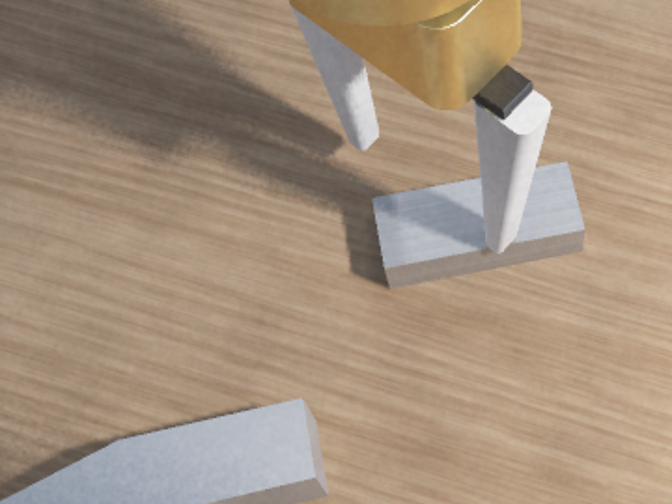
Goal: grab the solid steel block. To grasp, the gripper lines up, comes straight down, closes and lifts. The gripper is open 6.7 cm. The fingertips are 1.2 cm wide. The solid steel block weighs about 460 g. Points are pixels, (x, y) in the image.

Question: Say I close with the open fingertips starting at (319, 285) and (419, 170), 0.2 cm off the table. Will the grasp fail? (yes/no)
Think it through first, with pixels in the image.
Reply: Way in: clear.
The fingers overlap it by 2.0 cm from their tips.
They meet a corner or a slope.
That's too steep for friction to hold.
Answer: yes
